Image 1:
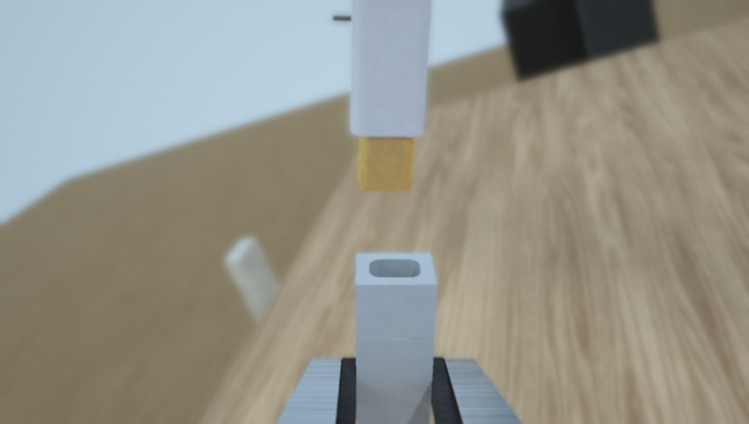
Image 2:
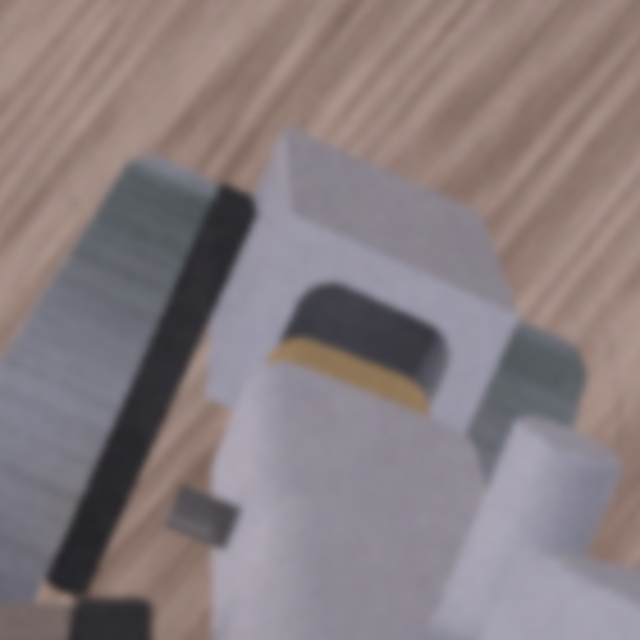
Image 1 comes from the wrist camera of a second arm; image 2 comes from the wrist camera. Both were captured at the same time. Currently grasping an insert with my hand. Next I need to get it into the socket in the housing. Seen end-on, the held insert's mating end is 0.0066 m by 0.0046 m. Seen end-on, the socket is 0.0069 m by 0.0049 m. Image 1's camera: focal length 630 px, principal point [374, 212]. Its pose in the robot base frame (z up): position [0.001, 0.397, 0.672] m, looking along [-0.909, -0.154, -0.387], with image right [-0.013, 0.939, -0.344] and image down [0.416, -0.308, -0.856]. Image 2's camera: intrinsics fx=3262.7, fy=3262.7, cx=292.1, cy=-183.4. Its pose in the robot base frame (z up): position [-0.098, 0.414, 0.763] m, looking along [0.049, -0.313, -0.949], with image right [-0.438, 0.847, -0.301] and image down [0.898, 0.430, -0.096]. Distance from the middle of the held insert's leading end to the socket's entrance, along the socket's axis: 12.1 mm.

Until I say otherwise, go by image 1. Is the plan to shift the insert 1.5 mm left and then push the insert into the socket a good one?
Not yet. That move goes the wrong way. Turn the insert 2.3° clockwise, as seen from its back end. Move the insert 1.5 mm right. Then slide it straight in.
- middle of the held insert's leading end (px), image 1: [384, 184]
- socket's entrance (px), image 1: [394, 268]
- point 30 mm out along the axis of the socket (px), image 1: [399, 38]
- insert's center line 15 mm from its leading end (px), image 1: [388, 64]
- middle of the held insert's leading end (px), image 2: [336, 412]
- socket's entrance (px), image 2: [362, 356]
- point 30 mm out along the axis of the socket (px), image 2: [392, 564]
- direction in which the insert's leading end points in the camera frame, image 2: [-0.03, -0.08, 1.00]
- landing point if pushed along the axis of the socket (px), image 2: [329, 342]
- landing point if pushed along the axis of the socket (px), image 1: [383, 268]
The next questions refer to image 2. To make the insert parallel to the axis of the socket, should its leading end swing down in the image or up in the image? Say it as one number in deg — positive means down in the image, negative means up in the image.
1.3
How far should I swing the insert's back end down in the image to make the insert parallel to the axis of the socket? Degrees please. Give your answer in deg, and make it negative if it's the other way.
-1.3
